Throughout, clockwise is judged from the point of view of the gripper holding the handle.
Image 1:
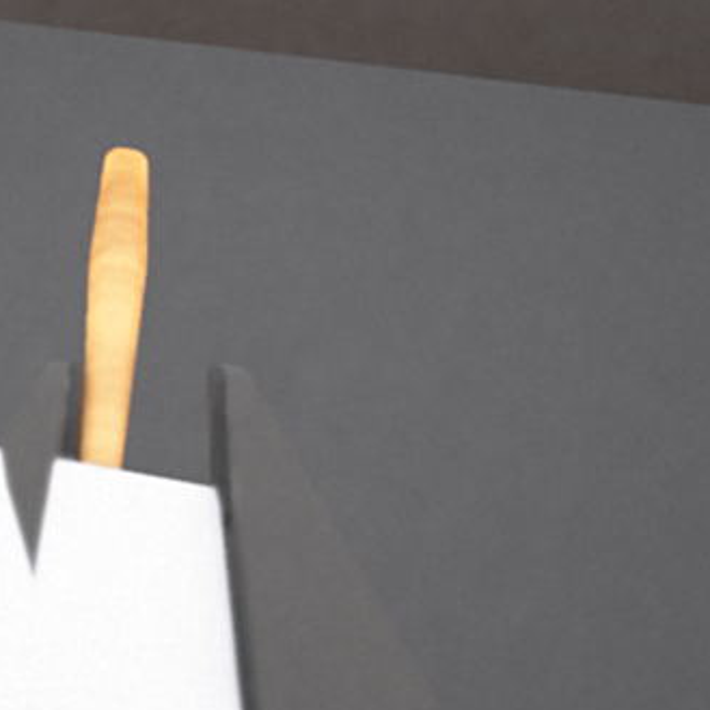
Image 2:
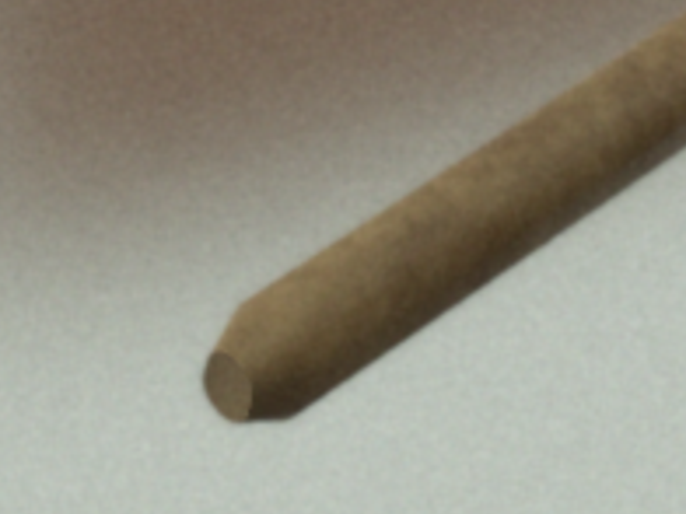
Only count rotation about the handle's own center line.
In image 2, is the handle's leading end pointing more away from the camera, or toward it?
toward
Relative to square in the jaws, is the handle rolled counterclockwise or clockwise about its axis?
clockwise
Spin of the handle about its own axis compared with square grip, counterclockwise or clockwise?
clockwise
